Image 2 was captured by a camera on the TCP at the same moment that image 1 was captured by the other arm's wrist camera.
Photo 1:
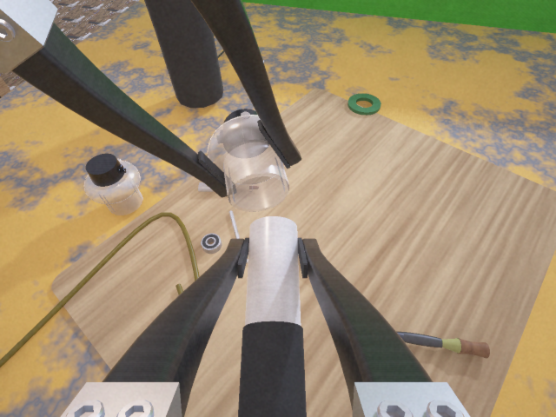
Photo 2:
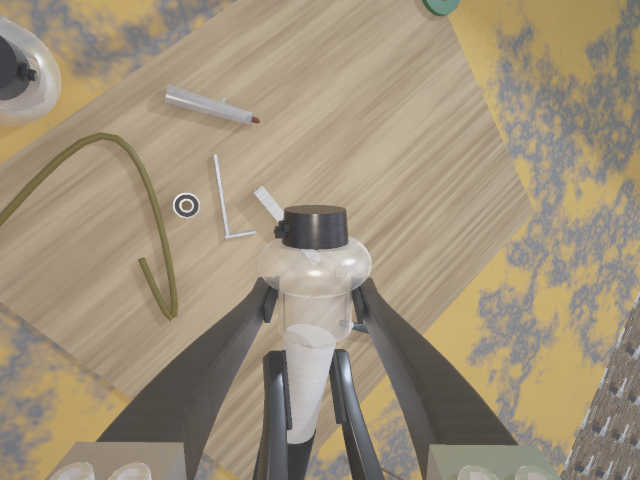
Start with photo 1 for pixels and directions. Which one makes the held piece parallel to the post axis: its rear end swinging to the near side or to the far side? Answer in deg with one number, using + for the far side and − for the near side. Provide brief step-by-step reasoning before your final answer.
Leading end at [259, 194]
50 mm back along its center line: [244, 128]
If it were straight, that would be at [261, 124]
The difference has a component of 3.4 px to the far side
At about 1.25 px/mm, that's 3.4 / 1.25 = 2.7 mm
Its rear end leans asin(2.7 / 50) = 3° that way, so its leading end points to the near side
So: -3
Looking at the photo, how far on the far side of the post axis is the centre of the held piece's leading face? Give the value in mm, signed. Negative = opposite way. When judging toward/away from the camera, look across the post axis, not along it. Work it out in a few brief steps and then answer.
Photo 1: leading end at [259, 194], post at [273, 228]
Photo 2: leading end at [314, 327], post at [310, 335]
Let g be the gap along the axis, d the offset away from photo 1's camera, and s the offset to the right in photo 1
s ≈ -7.8 mm
In photo 1 it looks 17.3 mm out along the axis: 0.88 g - 0.47 d - 0.01 s = 17.3
In photo 2 it looks 3.8 mm out along the axis: 0.91 g + 0.36 d + 0.22 s = 3.8
Solving: g = 11.8 mm, d = -14.5 mm
So: -14.5
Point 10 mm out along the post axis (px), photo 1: [273, 212]
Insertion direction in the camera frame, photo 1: [0.00, 0.85, -0.53]
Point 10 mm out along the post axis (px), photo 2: [315, 316]
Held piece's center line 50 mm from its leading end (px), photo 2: [315, 214]
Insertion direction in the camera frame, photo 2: [-0.21, 0.96, 0.18]
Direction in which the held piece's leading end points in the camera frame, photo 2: [-0.01, 0.97, 0.23]
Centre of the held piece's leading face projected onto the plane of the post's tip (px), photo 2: [309, 352]
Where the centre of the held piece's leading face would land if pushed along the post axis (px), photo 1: [258, 214]
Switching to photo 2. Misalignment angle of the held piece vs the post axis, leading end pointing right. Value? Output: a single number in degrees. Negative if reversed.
12
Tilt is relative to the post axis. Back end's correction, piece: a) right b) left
a
